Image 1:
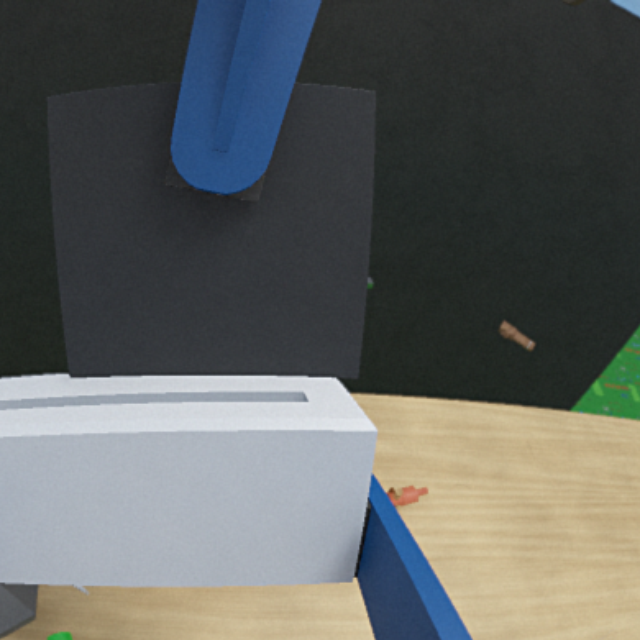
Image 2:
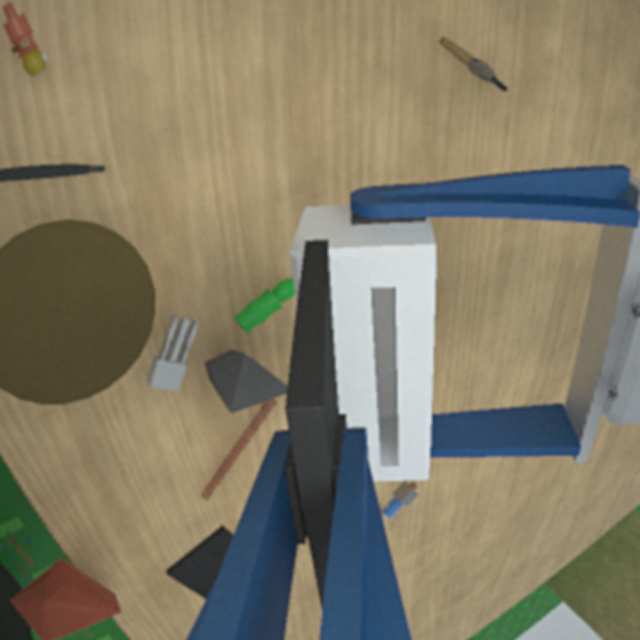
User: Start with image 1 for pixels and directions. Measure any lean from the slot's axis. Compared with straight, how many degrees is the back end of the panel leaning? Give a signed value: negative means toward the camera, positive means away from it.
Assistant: -3.4°
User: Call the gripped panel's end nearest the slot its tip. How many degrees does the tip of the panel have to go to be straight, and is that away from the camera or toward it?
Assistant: 3.4°, toward the camera
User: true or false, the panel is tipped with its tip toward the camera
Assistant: false
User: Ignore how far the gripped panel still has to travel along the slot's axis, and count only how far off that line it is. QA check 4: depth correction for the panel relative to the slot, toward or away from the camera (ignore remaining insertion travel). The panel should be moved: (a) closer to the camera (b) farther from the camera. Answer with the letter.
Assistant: a
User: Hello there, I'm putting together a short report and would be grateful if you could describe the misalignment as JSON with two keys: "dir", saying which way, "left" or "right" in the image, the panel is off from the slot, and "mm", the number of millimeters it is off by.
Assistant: {"dir": "right", "mm": 16.0}
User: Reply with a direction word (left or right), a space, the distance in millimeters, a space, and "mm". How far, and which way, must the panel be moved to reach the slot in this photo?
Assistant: left 16.0 mm
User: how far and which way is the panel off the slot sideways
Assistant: 16.0 mm right
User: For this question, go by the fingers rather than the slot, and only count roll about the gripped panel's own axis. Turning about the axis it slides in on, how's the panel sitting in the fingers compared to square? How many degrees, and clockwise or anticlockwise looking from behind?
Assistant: 1.9 degrees clockwise
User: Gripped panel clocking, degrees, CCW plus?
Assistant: -1.9°
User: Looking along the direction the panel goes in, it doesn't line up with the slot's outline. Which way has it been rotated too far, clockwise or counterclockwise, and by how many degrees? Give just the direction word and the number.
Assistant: clockwise 1.9
